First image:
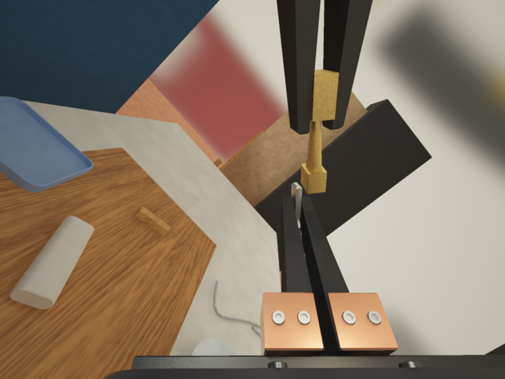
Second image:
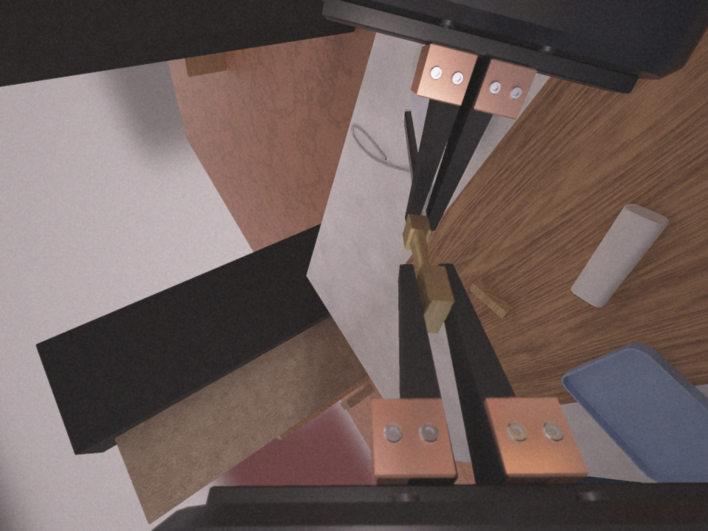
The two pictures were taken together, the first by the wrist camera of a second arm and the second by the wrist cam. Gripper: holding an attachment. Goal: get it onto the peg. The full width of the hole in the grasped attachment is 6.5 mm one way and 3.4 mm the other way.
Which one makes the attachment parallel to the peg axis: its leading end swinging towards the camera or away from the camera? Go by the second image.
Towards
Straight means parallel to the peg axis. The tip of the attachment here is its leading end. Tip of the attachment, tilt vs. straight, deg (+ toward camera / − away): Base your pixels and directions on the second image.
-2°
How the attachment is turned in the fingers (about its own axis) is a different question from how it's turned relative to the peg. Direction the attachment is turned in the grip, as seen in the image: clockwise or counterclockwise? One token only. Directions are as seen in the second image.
clockwise
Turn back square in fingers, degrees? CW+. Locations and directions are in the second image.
-8°
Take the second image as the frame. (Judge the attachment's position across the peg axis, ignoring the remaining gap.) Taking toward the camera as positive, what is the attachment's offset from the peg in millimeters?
7.4 mm
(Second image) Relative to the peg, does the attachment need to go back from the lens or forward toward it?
Back from the lens, 7.4 mm.
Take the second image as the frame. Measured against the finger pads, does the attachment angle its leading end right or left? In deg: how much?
0°
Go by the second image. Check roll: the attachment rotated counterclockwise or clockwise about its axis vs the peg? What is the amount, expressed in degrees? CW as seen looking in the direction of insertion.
Clockwise, 8°
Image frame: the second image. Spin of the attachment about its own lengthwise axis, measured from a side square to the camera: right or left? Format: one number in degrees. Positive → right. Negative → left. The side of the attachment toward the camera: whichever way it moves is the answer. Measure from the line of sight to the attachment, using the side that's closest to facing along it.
23
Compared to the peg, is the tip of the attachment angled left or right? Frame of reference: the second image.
Left.
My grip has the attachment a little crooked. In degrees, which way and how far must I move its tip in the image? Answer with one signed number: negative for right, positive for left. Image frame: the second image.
-3°
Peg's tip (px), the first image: (296, 184)
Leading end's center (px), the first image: (312, 187)
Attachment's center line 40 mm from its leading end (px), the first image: (317, 98)
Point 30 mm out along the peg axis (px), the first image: (298, 122)
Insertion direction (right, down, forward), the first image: [0.05, 0.89, 0.45]
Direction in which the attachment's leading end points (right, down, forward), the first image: [0.08, 0.86, 0.50]
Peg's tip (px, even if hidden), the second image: (424, 235)
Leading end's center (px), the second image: (414, 225)
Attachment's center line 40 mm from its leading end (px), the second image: (429, 296)
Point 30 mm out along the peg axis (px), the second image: (432, 287)
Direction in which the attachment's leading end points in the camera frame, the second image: [0.00, -0.71, 0.70]
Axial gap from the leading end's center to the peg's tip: 0.6 mm
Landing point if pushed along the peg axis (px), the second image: (414, 224)
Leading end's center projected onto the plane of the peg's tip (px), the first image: (312, 188)
